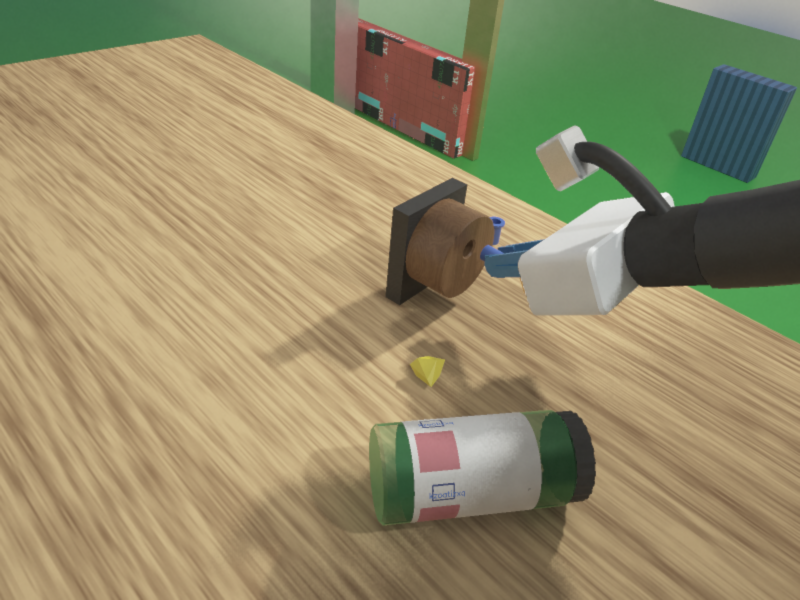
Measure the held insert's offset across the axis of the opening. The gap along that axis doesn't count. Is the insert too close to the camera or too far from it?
Too far
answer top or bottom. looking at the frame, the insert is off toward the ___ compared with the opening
top
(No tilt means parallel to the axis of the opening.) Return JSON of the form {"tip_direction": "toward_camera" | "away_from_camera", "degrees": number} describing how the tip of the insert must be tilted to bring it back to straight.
{"tip_direction": "toward_camera", "degrees": 6}
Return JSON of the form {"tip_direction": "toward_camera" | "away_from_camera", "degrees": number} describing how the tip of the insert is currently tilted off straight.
{"tip_direction": "away_from_camera", "degrees": 6}
